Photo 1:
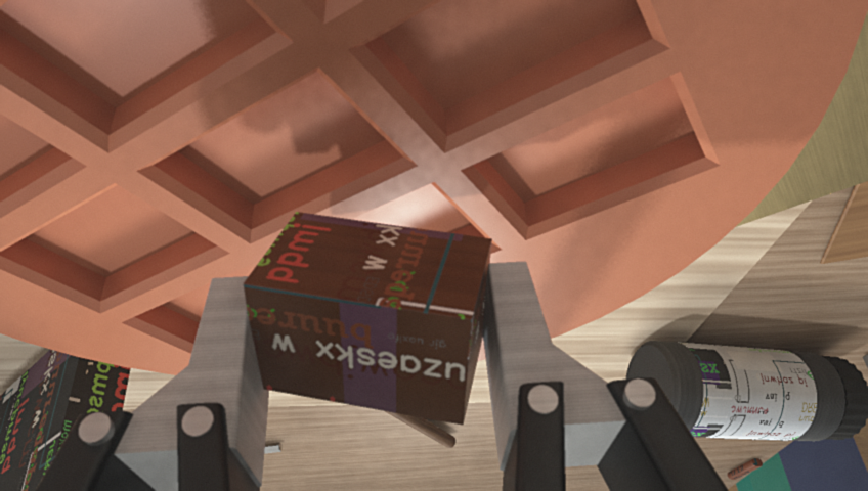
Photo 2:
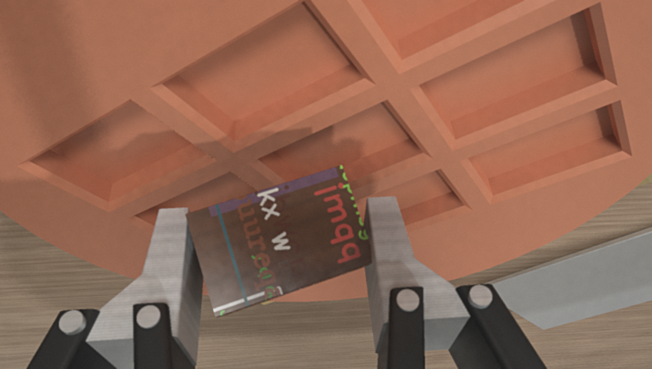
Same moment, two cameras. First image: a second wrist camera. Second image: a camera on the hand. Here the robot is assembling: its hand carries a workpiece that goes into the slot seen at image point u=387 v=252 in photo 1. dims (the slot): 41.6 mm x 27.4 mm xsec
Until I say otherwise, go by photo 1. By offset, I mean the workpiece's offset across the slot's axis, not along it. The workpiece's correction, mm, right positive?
-1 mm

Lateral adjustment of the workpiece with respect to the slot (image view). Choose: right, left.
Left

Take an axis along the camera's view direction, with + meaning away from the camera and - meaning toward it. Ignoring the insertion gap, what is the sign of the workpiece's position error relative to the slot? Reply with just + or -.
-

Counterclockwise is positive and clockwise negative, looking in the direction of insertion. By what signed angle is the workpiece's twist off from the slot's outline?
-32°

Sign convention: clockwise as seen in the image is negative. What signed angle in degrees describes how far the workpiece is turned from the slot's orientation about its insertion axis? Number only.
-32

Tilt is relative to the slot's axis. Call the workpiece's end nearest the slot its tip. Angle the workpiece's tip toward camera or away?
toward

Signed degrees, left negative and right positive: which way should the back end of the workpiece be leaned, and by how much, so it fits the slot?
+16°

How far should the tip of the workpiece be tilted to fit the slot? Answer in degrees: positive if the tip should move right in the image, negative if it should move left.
-16°
